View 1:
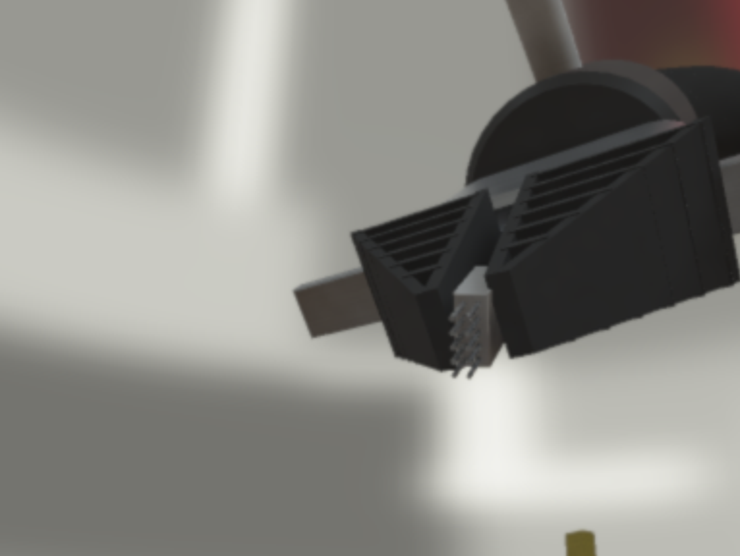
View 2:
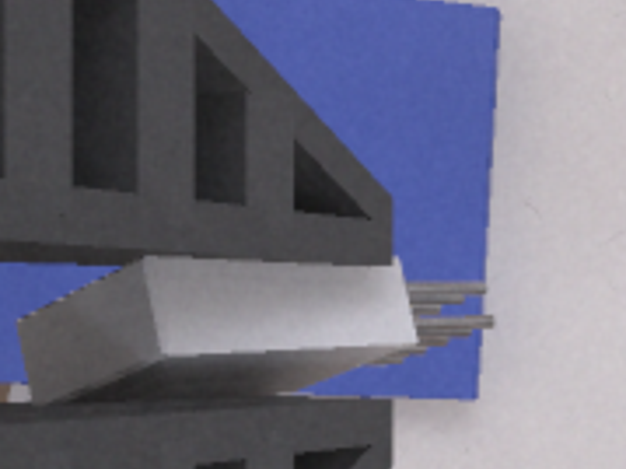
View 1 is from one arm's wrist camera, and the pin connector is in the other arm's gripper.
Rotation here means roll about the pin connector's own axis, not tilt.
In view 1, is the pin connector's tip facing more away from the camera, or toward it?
Toward
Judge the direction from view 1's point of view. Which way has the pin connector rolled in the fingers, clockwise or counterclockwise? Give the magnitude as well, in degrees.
Clockwise, 15.7 degrees
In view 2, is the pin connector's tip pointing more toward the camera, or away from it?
Away
